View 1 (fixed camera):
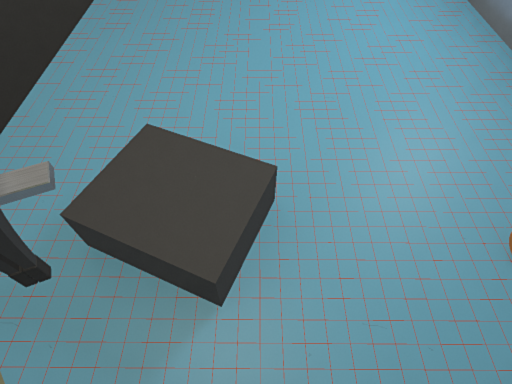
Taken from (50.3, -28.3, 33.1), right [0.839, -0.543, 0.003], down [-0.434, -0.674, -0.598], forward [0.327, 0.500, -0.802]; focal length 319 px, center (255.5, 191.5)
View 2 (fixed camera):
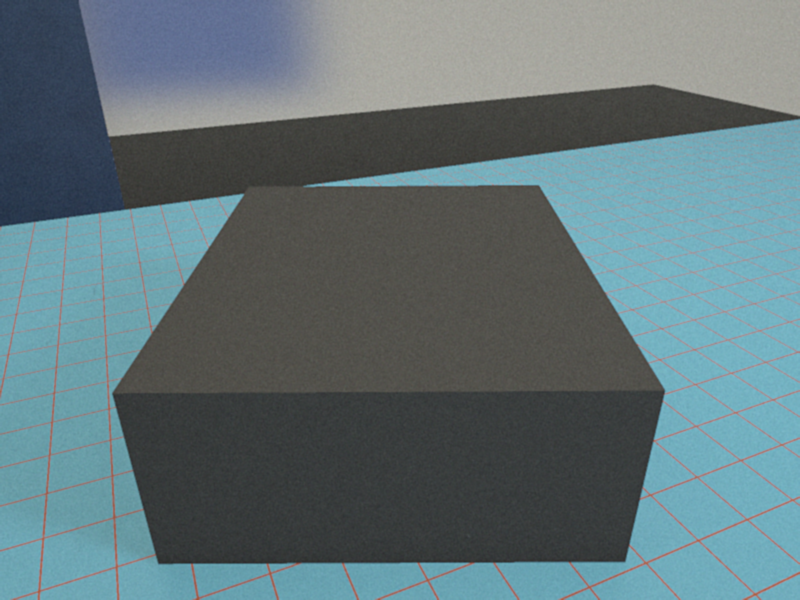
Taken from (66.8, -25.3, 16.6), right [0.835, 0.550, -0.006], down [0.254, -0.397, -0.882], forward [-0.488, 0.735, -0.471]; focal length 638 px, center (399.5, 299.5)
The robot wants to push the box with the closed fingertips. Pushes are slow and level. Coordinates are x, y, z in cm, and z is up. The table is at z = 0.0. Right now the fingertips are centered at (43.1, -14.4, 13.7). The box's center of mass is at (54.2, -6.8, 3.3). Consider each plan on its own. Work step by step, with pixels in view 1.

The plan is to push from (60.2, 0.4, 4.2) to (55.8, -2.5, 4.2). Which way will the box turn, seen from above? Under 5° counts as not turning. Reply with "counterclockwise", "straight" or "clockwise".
Center of mass: (180, 206)
Path: (198, 142) to (175, 171)
Looking along the push, its line passes 2.7 cm right of the center of mass.
Pushing on the right turns it counterclockwise.
Answer: counterclockwise

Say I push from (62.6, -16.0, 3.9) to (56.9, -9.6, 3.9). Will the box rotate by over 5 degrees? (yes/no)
Center of mass: (180, 206)
Path: (289, 227) to (212, 209)
Looking along the push, its line passes 0.1 cm right of the center of mass.
That leaves almost no lever to turn it.
Answer: no

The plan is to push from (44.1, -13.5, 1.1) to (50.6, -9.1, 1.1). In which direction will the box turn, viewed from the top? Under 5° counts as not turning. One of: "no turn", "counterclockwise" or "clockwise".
Center of mass: (180, 206)
Path: (117, 313) to (163, 246)
Looking along the push, its line passes 0.1 cm left of the center of mass.
That leaves almost no lever to turn it.
Answer: no turn
